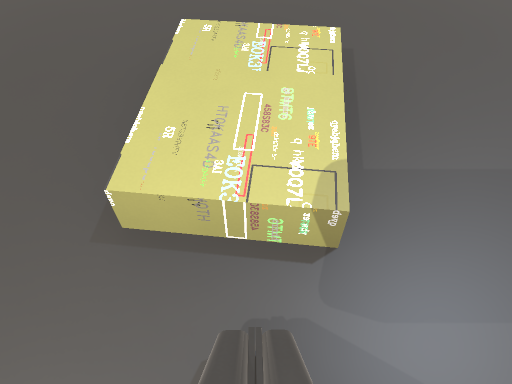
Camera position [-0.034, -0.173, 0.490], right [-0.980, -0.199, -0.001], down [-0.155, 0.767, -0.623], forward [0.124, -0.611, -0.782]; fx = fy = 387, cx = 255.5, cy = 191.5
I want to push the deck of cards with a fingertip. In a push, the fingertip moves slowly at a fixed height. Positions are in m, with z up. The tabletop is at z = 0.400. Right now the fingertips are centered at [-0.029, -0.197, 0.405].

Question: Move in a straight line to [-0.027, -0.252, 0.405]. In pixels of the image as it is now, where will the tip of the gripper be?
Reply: [286, 162]

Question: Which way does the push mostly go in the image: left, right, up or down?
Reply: up

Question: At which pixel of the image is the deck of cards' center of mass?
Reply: [246, 113]

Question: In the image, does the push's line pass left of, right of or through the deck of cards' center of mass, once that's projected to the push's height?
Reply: Right of it

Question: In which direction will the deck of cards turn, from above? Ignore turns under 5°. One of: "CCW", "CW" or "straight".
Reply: CCW
